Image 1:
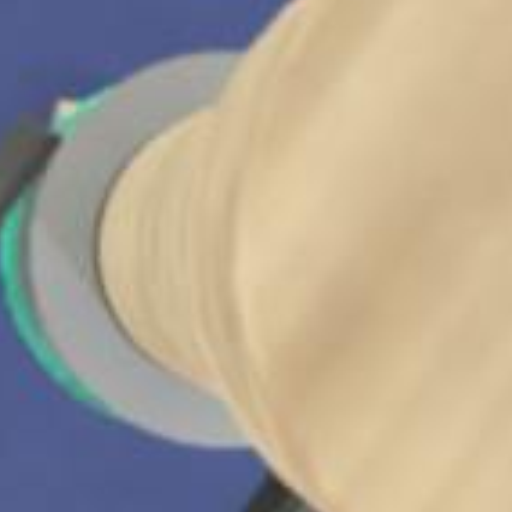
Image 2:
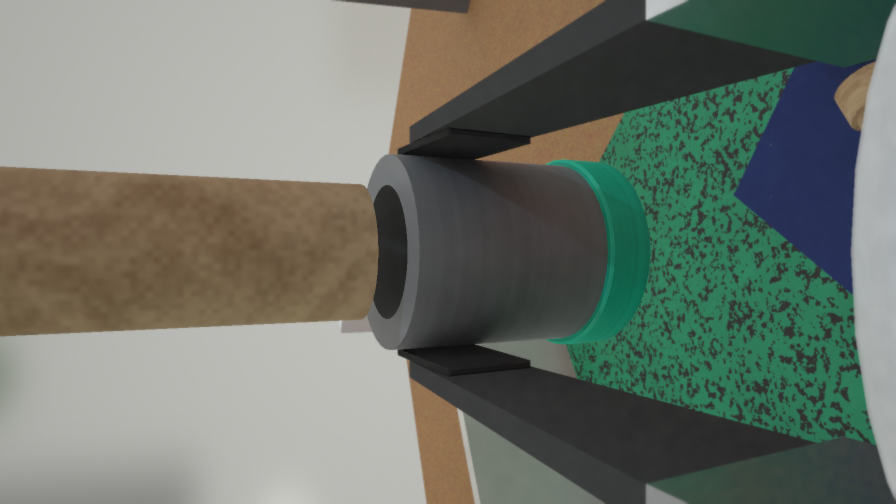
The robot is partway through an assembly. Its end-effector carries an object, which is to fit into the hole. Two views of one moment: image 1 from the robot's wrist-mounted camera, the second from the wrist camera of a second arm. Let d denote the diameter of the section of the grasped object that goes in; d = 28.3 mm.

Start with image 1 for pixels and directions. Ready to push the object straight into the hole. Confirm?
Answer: Yes. It's lined up and straight, so guide it straight in.
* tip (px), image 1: [239, 249]
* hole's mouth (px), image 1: [231, 249]
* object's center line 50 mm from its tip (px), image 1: [325, 248]
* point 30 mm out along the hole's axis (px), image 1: [275, 247]
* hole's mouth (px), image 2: [385, 251]
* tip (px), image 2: [358, 252]
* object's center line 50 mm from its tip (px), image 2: [80, 251]
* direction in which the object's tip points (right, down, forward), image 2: [0.92, 0.00, 0.40]
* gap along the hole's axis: 6 mm
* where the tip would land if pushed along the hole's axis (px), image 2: [385, 252]
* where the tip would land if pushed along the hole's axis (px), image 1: [231, 249]
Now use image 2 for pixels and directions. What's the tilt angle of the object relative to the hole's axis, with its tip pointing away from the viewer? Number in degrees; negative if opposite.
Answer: 0
